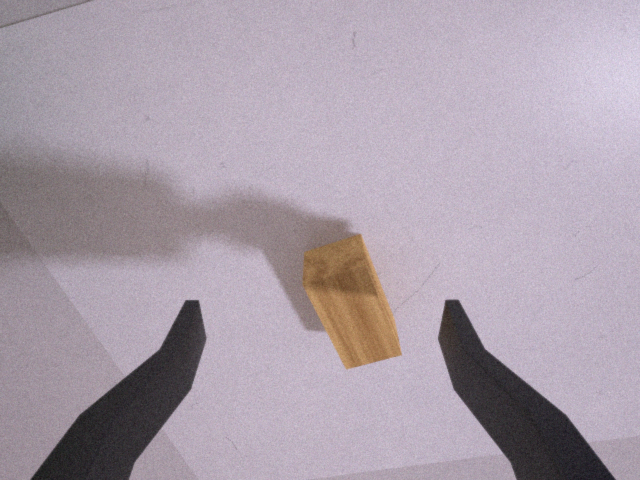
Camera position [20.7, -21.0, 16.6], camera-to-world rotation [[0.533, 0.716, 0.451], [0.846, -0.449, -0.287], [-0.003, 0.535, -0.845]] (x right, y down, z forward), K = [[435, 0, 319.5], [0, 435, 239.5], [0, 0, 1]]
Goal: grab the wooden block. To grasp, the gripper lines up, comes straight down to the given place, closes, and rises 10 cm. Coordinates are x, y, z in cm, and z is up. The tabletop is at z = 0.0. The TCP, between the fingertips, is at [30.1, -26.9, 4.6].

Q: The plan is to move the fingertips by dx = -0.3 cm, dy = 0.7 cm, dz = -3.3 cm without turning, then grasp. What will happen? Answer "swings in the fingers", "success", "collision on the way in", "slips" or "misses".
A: success

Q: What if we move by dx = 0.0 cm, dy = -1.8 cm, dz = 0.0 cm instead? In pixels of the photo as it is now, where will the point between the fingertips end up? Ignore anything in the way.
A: [281, 339]

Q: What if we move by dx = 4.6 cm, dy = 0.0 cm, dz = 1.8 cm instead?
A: [385, 428]
